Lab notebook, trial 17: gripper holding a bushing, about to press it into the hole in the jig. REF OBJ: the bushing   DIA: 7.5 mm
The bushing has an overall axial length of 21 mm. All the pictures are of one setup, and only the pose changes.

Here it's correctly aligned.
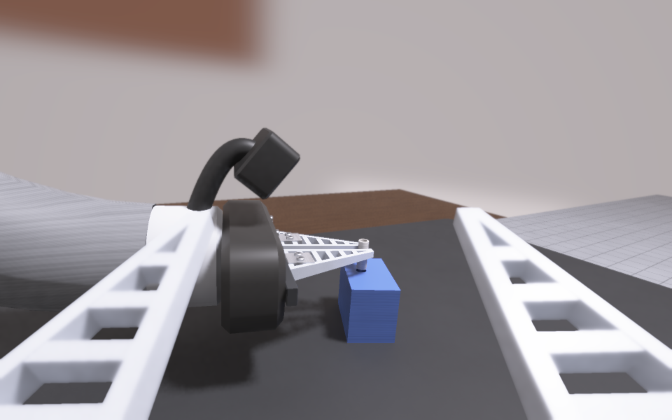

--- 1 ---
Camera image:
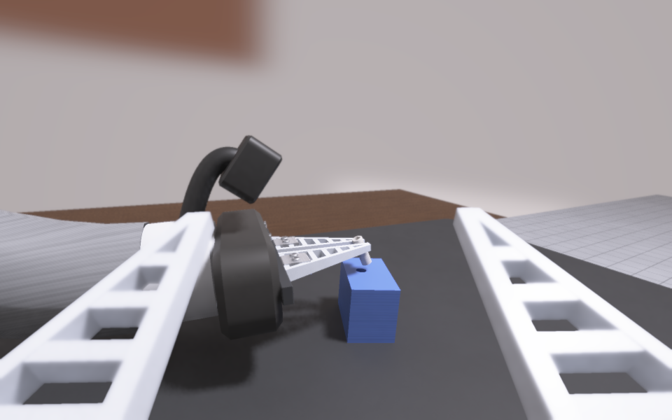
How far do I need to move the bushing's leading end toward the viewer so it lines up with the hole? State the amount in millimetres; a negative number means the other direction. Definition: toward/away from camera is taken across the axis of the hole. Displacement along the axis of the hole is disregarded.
2
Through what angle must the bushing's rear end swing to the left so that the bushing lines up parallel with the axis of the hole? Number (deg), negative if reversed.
-24
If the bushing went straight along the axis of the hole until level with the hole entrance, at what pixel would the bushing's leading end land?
(366, 270)

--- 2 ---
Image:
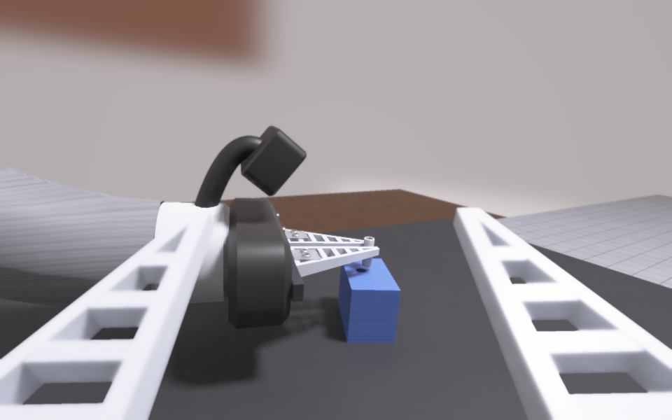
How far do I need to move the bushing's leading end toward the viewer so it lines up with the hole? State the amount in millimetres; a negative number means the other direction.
2
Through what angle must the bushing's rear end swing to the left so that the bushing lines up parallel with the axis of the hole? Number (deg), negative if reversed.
0
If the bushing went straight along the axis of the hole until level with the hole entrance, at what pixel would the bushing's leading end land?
(366, 269)

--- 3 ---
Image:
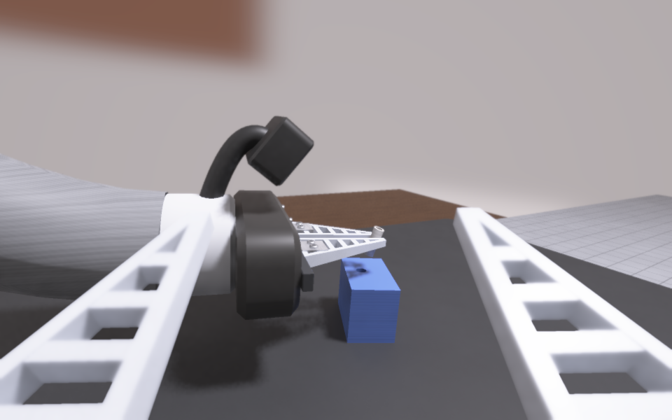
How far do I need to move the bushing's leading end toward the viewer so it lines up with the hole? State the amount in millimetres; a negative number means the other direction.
1
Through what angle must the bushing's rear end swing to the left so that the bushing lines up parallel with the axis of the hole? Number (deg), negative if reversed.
17
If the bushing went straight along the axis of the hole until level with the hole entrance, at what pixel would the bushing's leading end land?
(366, 270)

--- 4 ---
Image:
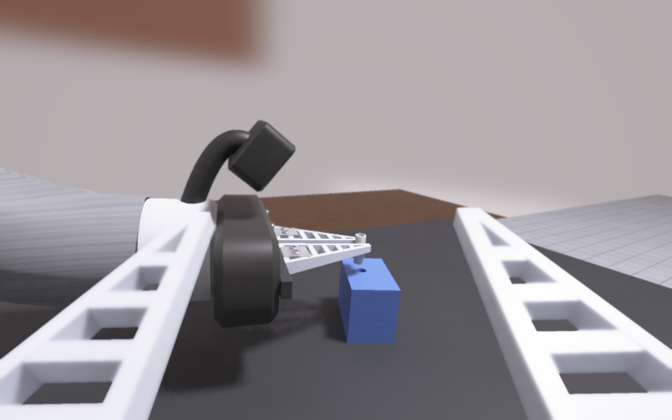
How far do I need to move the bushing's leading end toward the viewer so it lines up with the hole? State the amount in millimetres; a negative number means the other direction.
-3
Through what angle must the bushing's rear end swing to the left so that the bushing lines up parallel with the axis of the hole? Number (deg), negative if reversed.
0
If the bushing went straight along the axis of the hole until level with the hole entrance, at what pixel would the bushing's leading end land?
(357, 271)

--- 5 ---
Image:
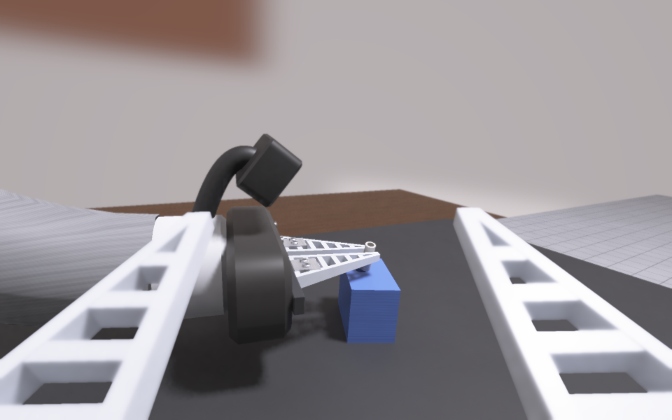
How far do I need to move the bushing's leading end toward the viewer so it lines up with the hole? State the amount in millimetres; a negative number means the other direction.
1
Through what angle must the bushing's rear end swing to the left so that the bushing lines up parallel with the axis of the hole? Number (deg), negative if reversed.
6
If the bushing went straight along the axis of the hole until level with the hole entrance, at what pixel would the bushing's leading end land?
(365, 270)

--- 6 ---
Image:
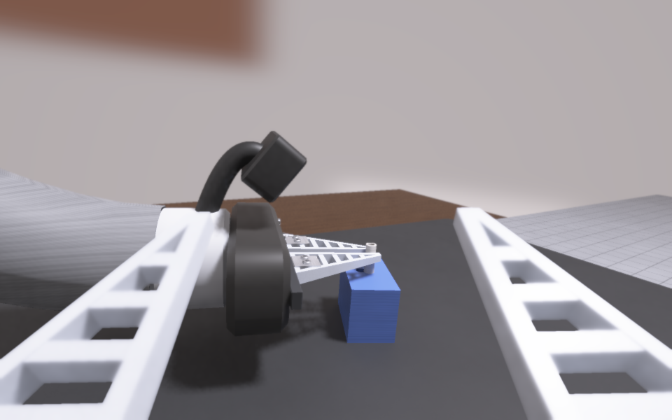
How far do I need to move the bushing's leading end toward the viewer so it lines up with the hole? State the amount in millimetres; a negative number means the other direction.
-2
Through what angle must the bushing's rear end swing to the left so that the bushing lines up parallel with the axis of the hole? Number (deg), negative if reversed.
0
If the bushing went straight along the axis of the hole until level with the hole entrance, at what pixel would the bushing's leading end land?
(368, 272)

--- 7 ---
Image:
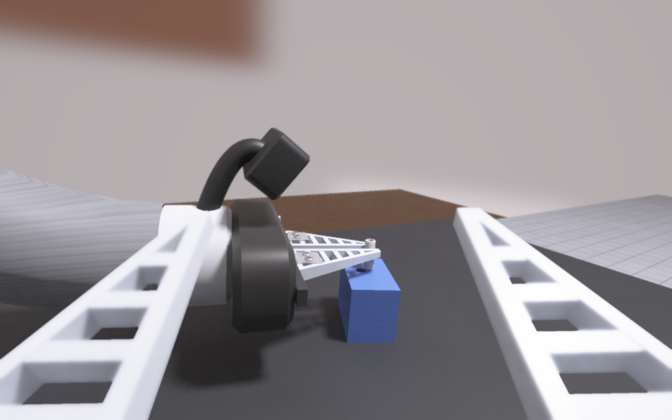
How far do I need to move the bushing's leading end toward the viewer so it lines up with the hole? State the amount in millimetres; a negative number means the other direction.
2
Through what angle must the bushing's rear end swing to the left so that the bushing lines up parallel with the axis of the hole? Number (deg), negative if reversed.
-1
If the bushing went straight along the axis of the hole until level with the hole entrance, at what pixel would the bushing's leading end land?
(368, 270)
